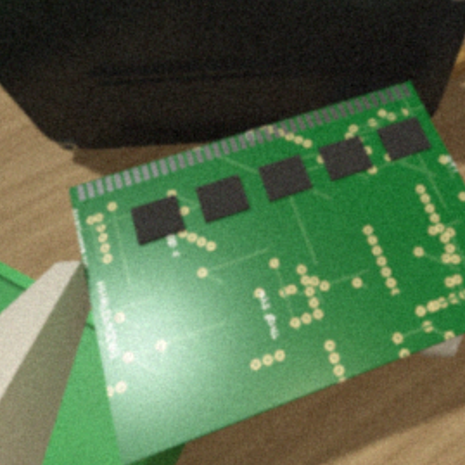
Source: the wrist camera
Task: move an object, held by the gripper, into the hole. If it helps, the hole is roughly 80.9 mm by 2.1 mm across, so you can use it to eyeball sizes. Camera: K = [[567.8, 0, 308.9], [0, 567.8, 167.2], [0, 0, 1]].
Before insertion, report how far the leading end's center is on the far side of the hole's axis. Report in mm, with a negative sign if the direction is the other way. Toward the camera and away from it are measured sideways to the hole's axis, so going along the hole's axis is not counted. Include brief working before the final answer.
Leading end at [247, 133], hole at [261, 74]
Gap along the axis ≈ 20.0 mm
Pushed straight in, it lands at [245, 61]
Its miss has a component of 13.4 px to the near side
Scale that way ≈ 2.42 px/mm
Offset = 13.4 / 2.42 = 5.5 mm
So: -5.5
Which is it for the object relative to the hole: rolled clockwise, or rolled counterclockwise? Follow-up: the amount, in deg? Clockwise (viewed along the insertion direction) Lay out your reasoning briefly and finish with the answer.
Across its leading end, its midline runs from [78, 186] to [402, 84]
Matched to the hole, that would run from [78, 186] to [402, 84]
So it's rolled about 0°
So: 0°
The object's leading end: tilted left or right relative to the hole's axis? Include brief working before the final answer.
Leading end at [247, 133]
50 mm back along its center line: [325, 347]
If it were straight, that would be at [253, 364]
The difference has a component of 73.2 px right
At about 5.29 px/mm, that's 73.2 / 5.29 = 13.8 mm
Its back end leans asin(13.8 / 50) = 16° that way, so its leading end points left
So: left
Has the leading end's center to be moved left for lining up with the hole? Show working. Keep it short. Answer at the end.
Leading end at [247, 133], hole at [261, 74]
Gap along the axis ≈ 20.0 mm
Pushed straight in, it lands at [245, 61]
Its miss has a component of 15.1 px left
Scale that way ≈ 4.07 px/mm
Offset = 15.1 / 4.07 = 3.7 mm
So: no
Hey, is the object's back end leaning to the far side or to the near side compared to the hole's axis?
near side
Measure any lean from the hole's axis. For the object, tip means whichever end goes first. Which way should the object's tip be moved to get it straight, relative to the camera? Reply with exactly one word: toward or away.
toward
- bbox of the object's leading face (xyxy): [76, 82, 402, 187]
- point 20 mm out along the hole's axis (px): [263, 144]
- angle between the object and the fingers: 36°
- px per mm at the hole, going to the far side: 2.3
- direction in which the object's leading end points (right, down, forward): [-0.34, -0.84, 0.42]
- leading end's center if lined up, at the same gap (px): [263, 144]
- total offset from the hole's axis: 6.7 mm
